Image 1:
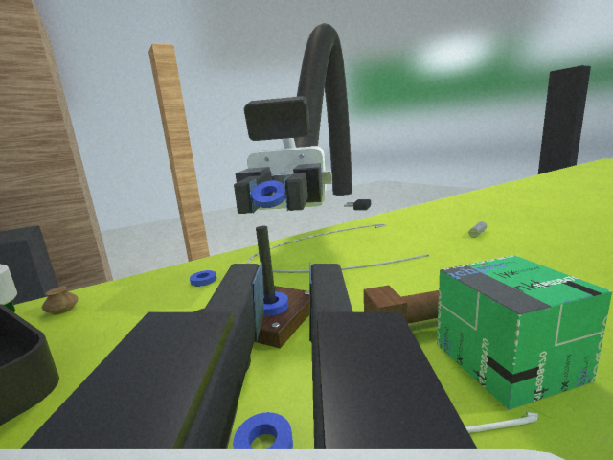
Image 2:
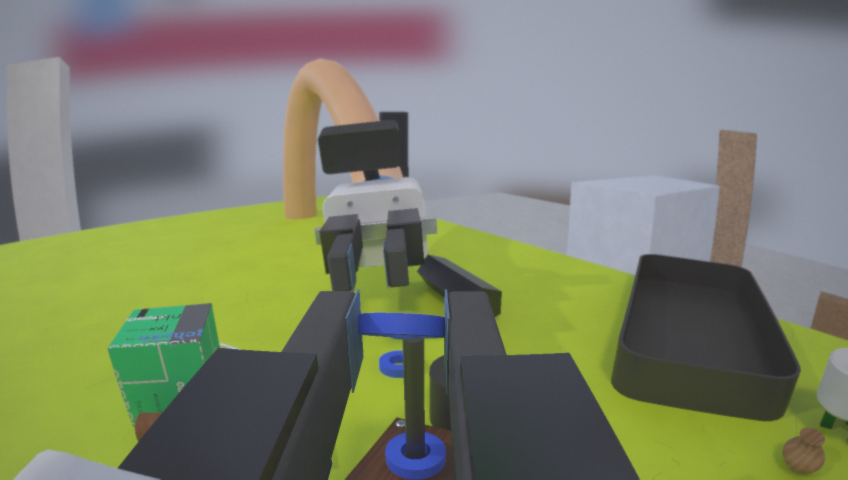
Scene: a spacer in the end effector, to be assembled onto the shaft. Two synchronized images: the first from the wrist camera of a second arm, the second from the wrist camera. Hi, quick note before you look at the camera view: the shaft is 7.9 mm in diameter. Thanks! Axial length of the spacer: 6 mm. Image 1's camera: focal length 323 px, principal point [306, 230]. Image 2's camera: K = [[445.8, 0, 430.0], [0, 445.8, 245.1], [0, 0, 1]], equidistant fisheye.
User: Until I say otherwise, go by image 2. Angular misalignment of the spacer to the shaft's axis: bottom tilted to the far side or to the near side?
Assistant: Near side

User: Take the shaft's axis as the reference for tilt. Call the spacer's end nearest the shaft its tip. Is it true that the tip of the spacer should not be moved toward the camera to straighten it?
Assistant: Yes

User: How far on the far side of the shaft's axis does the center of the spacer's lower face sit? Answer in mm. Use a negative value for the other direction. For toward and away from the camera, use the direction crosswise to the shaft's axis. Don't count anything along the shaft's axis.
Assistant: -28.4

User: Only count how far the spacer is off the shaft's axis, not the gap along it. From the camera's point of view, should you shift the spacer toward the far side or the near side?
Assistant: The far side

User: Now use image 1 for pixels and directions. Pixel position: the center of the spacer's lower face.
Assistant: [270, 197]

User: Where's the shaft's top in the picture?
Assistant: [261, 227]

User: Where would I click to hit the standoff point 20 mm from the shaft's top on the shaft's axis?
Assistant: [257, 197]

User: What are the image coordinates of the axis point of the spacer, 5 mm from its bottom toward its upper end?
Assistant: [268, 191]

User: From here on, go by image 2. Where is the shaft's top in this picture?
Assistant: [413, 337]

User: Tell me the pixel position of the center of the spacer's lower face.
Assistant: [401, 336]

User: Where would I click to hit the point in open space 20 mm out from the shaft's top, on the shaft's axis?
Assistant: [412, 285]

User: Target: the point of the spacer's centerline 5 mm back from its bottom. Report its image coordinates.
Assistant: [402, 319]

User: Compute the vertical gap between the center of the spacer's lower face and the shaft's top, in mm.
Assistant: 14.8

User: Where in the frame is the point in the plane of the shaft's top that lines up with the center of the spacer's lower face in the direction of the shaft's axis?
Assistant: [402, 380]

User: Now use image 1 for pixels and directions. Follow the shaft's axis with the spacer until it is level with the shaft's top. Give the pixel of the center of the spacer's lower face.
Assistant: [272, 216]

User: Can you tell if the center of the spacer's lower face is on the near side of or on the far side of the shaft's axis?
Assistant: Far side

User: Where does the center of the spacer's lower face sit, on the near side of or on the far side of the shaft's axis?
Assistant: Far side
